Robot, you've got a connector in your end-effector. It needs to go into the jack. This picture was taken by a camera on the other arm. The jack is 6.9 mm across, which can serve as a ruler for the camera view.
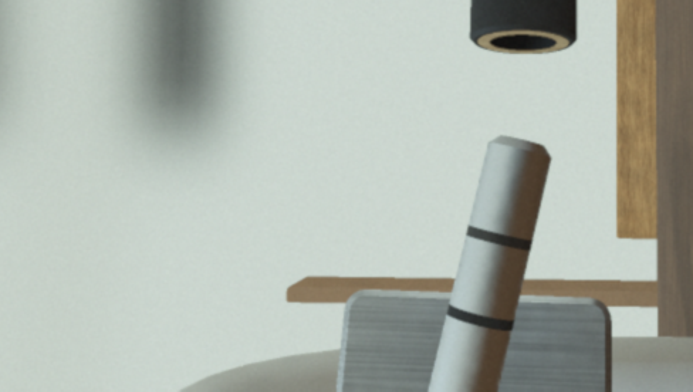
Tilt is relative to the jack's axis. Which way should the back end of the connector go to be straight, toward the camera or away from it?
Toward the camera, by 5°.

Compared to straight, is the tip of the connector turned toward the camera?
Yes

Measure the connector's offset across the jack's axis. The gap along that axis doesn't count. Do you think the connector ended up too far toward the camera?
Yes

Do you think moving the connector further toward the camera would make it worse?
Yes

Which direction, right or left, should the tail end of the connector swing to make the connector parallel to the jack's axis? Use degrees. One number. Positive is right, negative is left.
12

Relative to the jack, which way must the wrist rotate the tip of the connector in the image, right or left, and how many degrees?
Left, 12 degrees
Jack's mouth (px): (523, 42)
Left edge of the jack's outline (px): (489, 42)
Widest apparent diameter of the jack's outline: 67 px
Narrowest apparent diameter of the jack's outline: 17 px
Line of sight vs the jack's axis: 76°
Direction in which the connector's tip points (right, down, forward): [0.23, -0.96, 0.15]
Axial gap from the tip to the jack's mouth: 10 mm
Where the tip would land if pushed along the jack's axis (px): (523, 36)
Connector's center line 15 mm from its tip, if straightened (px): (519, 300)
